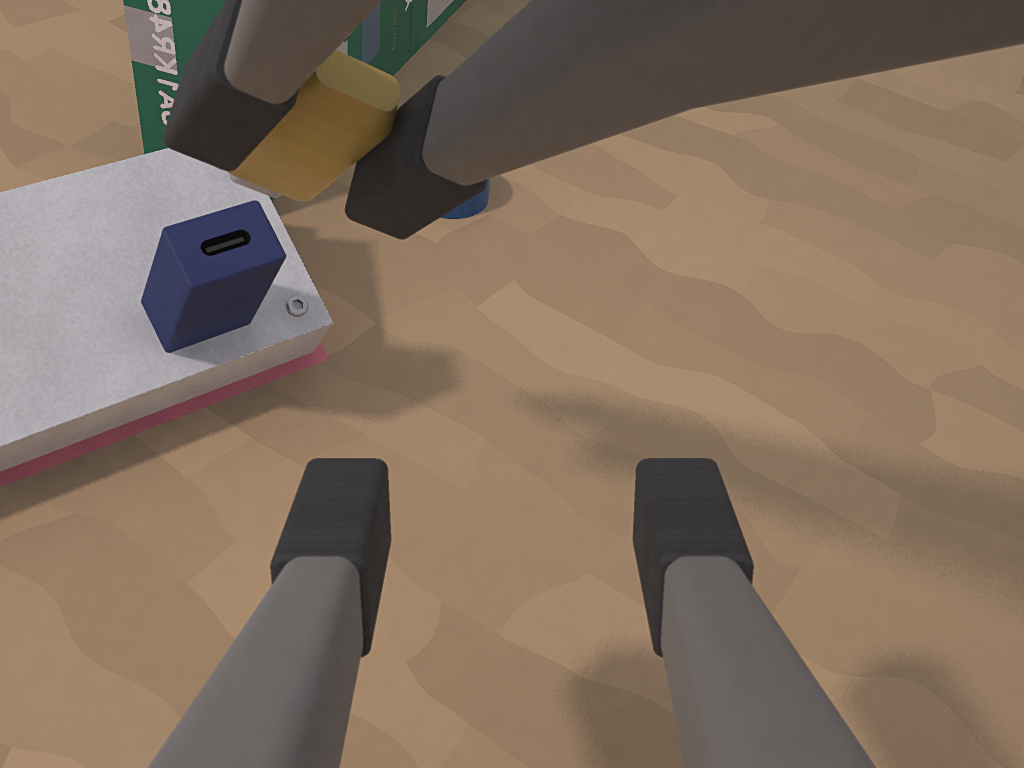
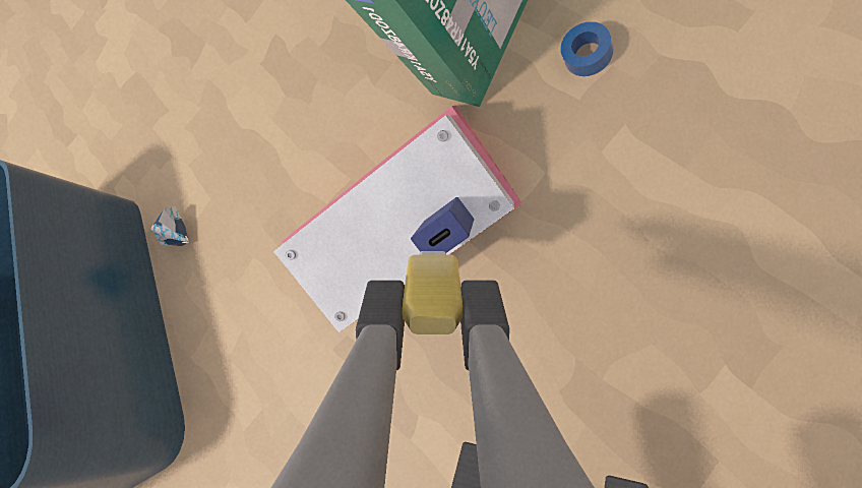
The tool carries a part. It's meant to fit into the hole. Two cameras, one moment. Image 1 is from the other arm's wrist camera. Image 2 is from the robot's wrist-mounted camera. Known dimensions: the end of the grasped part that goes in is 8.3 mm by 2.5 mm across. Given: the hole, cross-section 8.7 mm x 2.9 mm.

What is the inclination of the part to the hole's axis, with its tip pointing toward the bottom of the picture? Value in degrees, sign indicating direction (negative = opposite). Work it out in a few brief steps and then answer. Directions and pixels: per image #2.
Tip at [432, 254]
30 mm back along its center line: [432, 302]
If it were straight, that would be at [416, 285]
The difference has a component of 17.4 px toward the bottom of the picture
At about 3.85 px/mm, that's 17.4 / 3.85 = 4.5 mm
Its rear end leans asin(4.5 / 30) = 9° that way, so its tip points toward the top of the picture
Answer: -9
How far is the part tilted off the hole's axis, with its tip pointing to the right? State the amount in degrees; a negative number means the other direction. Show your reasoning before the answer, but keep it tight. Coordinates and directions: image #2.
Tip at [432, 254]
30 mm back along its center line: [432, 302]
If it were straight, that would be at [416, 285]
The difference has a component of 15.8 px to the right
At about 4.01 px/mm, that's 15.8 / 4.01 = 3.9 mm
Its rear end leans asin(3.9 / 30) = 7° that way, so its tip points to the left
Answer: -7
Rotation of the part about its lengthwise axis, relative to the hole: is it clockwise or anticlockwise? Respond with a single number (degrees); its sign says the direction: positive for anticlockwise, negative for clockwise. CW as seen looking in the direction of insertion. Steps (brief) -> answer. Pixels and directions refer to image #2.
Across its tip, its midline runs from [419, 254] to [446, 254]
Matched to the hole, that would run from [421, 262] to [443, 246]
So it's rolled about 38° clockwise
Answer: -38
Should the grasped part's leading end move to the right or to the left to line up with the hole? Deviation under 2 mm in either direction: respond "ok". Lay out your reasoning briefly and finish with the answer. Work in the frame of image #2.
Tip at [432, 254], hole at [439, 237]
Gap along the axis ≈ 21.6 mm
Pushed straight in, it lands at [441, 238]
Its miss has a component of 1.5 px to the right
Scale that way ≈ 2.92 px/mm
Offset = 1.5 / 2.92 = 0.5 mm
Answer: ok
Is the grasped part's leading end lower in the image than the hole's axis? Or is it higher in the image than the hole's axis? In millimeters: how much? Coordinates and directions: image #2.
0.4 mm lower
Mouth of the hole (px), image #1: [226, 242]
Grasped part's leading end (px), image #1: [255, 183]
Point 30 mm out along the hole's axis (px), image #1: [264, 151]
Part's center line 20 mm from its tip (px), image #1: [300, 138]
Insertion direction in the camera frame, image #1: [-0.39, 0.32, 0.86]
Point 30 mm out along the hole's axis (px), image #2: [426, 260]
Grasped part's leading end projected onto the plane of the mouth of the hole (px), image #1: [228, 245]
